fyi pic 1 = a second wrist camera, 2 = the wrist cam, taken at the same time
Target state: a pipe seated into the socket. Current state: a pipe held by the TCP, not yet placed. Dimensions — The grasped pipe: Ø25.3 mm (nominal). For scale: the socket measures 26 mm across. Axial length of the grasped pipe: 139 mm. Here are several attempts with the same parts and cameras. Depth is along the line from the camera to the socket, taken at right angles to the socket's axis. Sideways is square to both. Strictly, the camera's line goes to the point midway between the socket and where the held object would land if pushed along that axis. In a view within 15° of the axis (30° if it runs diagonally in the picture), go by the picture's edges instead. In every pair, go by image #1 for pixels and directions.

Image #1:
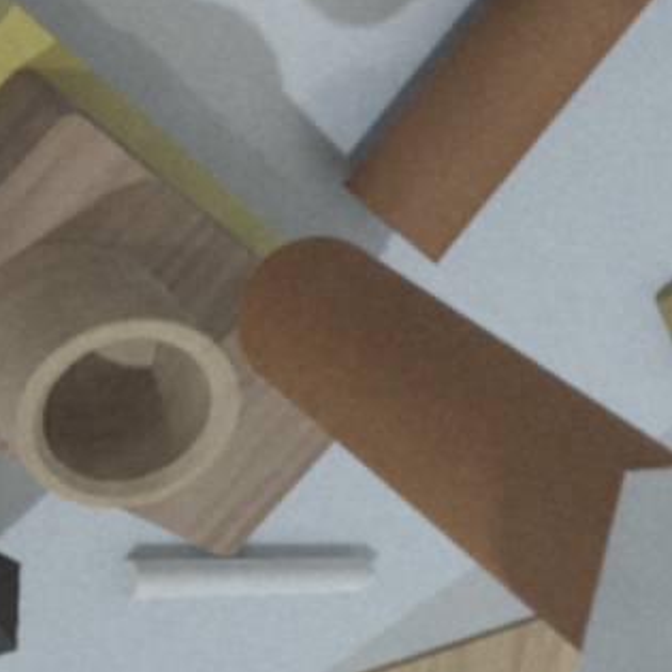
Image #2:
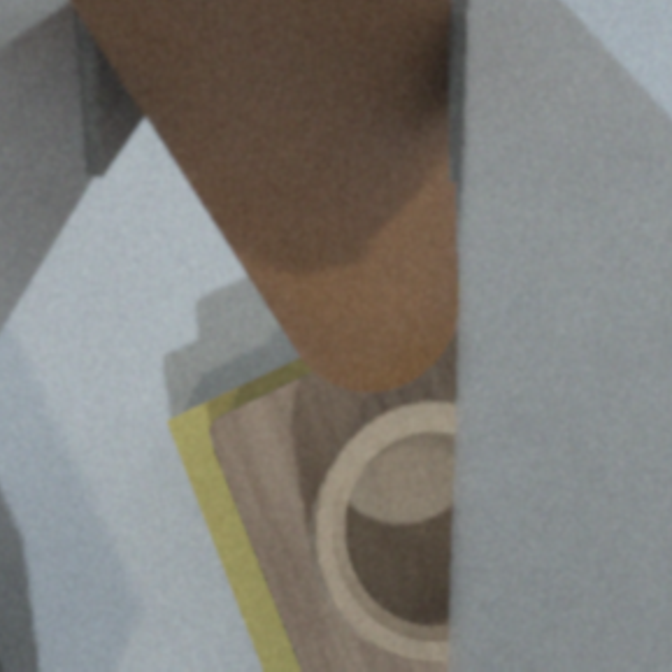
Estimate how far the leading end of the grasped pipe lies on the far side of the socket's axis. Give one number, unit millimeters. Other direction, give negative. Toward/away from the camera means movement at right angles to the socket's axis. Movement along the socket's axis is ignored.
-2.6
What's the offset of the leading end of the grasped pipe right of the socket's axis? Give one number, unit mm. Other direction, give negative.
31.1
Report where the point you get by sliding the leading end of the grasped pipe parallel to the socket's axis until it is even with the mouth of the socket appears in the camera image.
(281, 282)
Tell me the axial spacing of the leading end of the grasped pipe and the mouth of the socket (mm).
11.4 mm

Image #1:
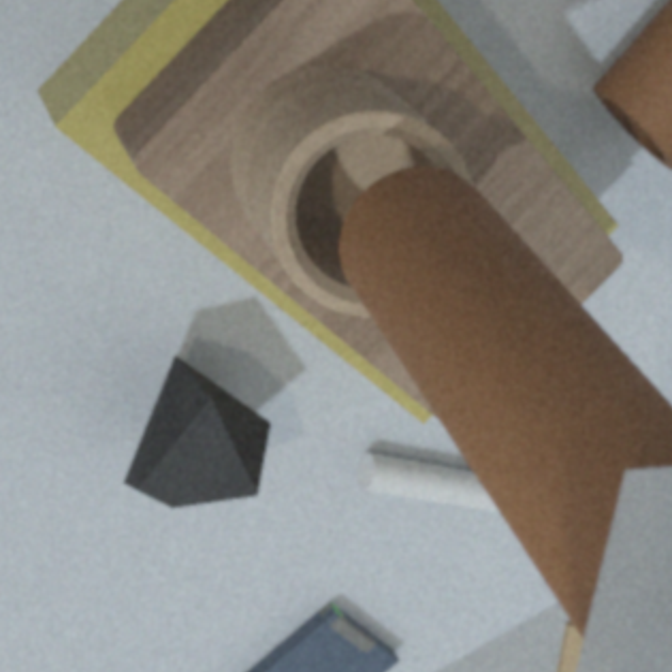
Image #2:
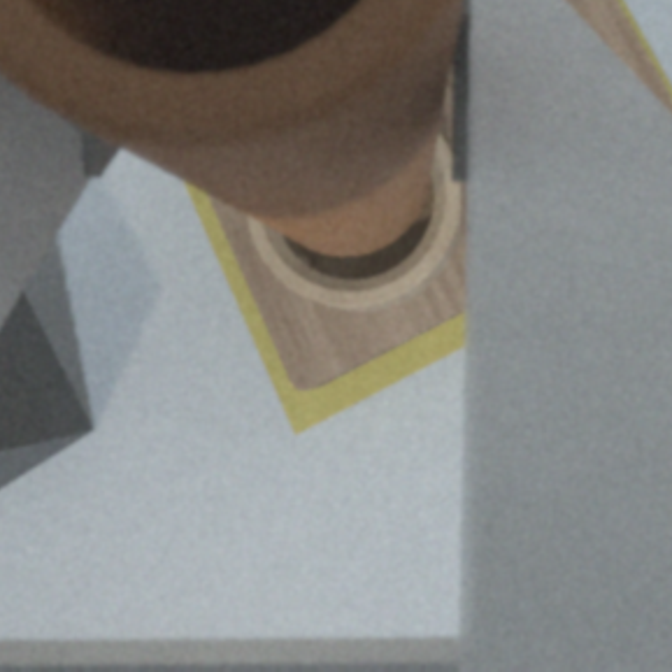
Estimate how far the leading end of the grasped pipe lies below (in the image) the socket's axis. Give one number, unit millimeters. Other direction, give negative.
-0.2
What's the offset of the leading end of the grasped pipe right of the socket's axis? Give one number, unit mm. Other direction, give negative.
2.3
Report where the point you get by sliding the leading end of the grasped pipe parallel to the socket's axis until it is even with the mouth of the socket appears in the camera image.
(392, 215)
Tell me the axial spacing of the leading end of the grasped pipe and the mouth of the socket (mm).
12.7 mm

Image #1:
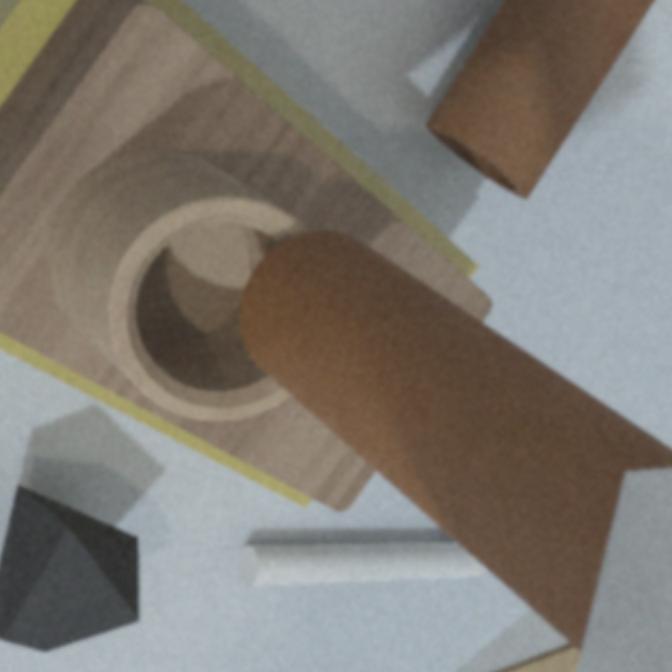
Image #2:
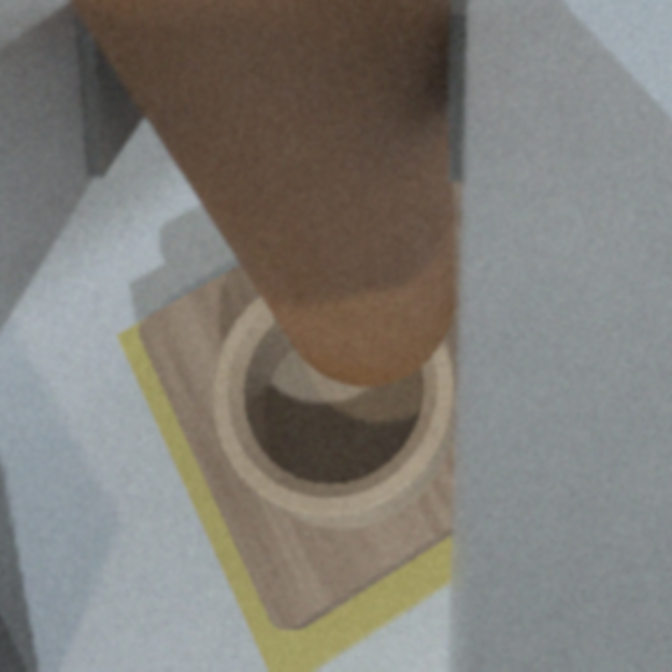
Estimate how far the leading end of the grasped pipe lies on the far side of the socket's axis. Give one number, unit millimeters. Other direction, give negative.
9.9
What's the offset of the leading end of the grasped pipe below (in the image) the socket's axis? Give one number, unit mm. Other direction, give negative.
-8.5
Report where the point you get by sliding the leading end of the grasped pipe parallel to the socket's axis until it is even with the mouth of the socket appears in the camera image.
(314, 307)
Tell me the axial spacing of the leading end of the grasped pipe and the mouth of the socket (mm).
2.0 mm

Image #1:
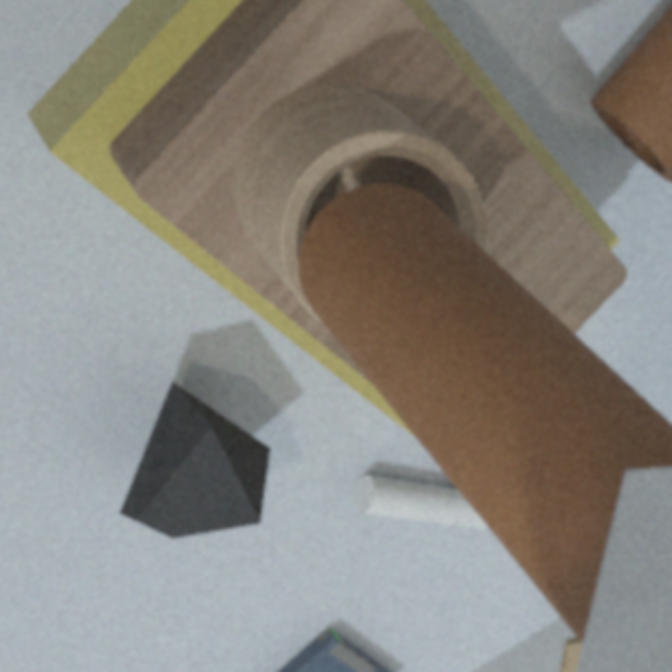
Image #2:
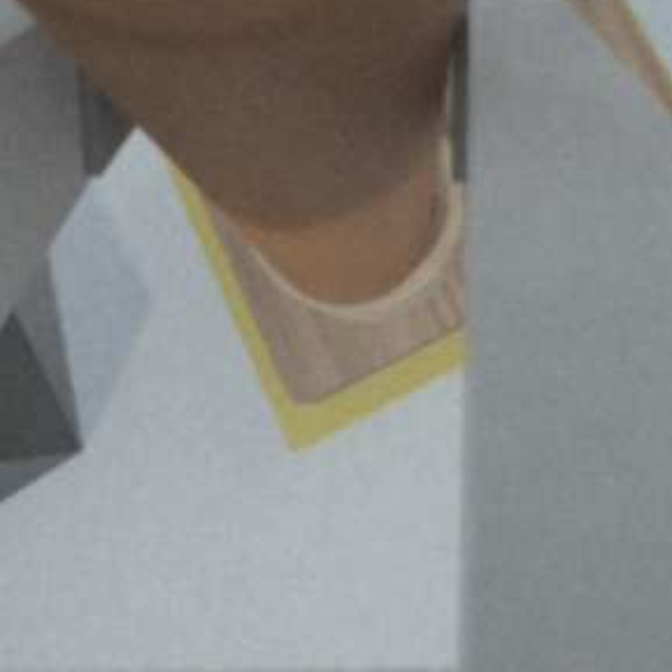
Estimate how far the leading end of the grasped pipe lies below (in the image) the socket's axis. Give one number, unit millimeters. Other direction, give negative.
0.4
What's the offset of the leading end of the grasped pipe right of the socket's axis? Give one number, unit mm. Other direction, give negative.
-4.0
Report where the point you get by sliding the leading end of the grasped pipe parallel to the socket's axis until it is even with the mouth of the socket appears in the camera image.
(366, 250)
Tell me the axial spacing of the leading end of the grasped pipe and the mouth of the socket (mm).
5.6 mm

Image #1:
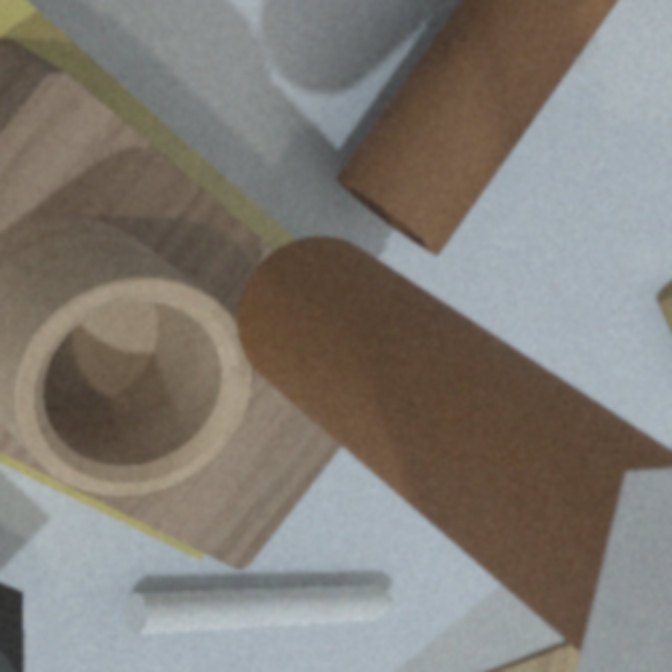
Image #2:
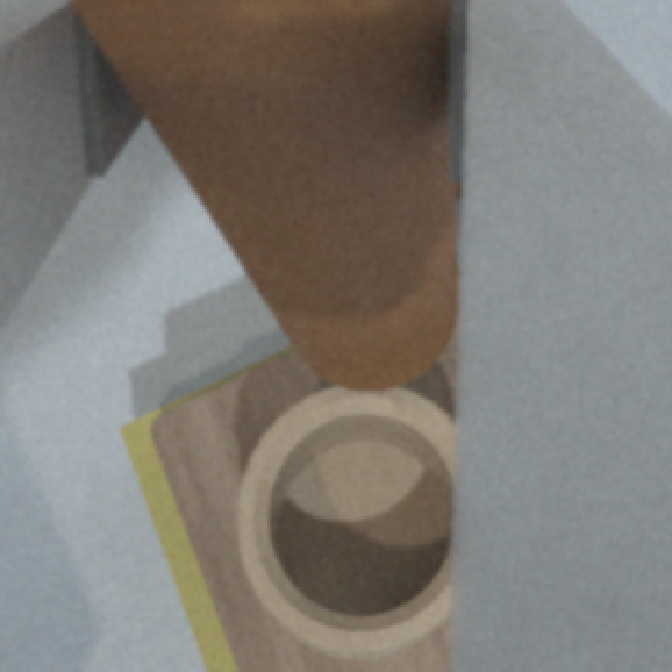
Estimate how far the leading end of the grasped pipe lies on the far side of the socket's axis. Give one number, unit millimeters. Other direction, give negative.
11.7
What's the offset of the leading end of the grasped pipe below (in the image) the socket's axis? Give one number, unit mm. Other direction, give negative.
-24.9
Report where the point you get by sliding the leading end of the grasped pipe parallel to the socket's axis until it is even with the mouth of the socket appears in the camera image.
(304, 307)
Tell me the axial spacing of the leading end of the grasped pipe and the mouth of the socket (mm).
3.8 mm
